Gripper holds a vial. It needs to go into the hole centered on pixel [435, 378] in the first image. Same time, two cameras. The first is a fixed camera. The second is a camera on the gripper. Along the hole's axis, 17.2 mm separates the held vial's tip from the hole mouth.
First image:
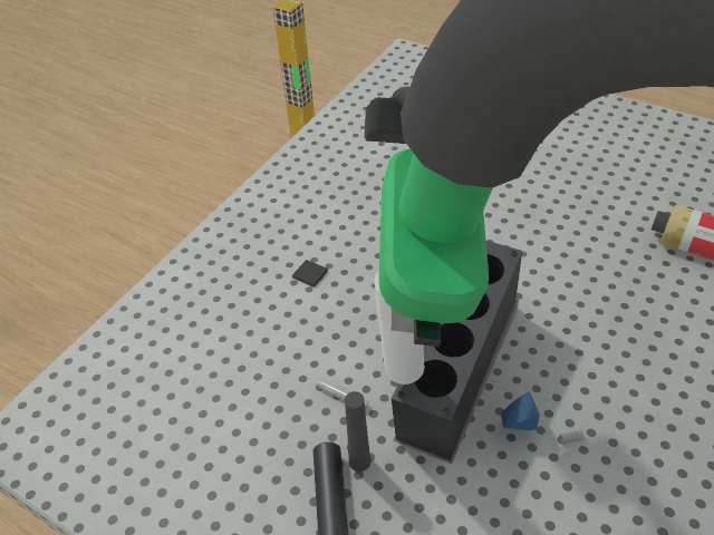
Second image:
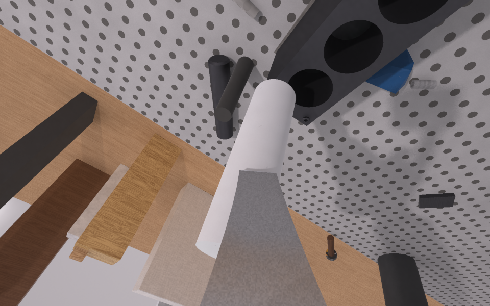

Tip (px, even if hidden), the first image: (404, 367)
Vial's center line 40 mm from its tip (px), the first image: (402, 337)
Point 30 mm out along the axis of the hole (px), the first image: (435, 357)
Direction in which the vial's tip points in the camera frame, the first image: [0.09, 0.61, 0.79]
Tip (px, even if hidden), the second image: (274, 96)
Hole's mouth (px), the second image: (309, 89)
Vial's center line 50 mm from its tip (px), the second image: (258, 152)
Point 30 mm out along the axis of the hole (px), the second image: (305, 117)
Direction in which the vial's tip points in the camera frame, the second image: [0.26, -0.76, 0.59]
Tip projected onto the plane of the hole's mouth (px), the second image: (279, 82)
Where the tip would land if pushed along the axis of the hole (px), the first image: (405, 379)

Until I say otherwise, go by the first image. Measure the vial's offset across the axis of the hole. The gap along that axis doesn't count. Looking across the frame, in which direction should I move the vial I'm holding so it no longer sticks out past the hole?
To the right.

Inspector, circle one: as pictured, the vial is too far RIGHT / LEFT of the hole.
Left

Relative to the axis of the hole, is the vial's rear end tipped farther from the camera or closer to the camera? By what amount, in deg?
0°

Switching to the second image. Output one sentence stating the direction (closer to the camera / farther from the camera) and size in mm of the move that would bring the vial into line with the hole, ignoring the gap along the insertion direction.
Move it 1.8 mm farther from the camera.

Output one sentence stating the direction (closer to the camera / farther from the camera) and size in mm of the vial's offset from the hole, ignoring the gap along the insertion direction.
The vial is 1.8 mm closer to the camera.
